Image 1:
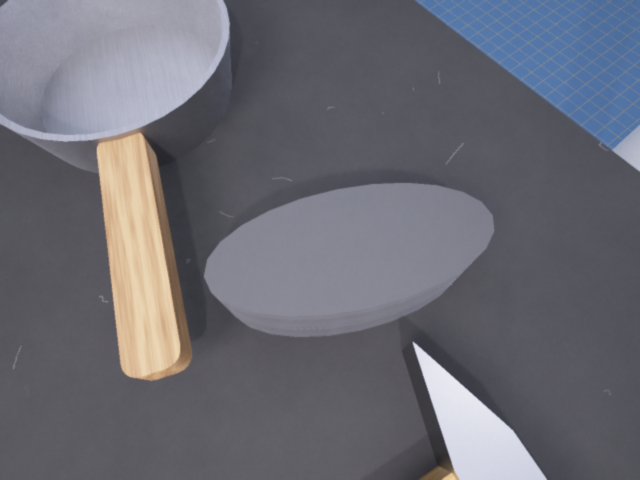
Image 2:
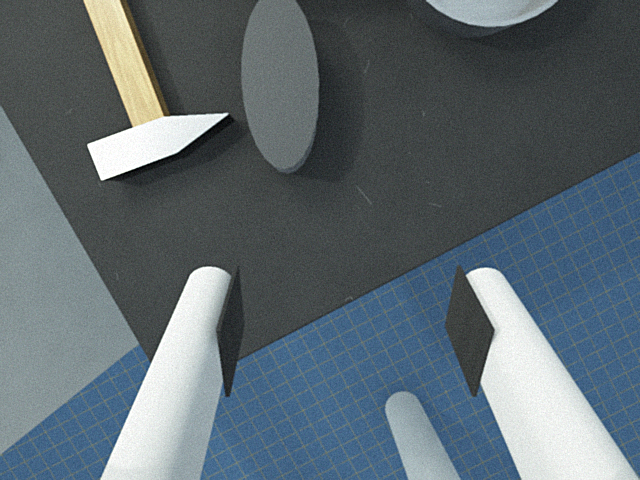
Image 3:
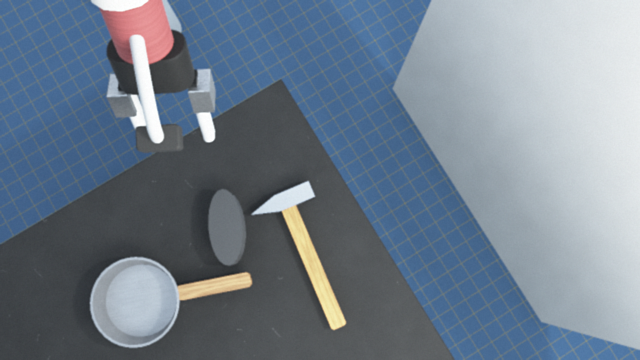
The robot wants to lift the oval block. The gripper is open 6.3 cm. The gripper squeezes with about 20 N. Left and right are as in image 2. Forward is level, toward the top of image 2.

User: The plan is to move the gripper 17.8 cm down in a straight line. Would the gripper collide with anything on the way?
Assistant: No
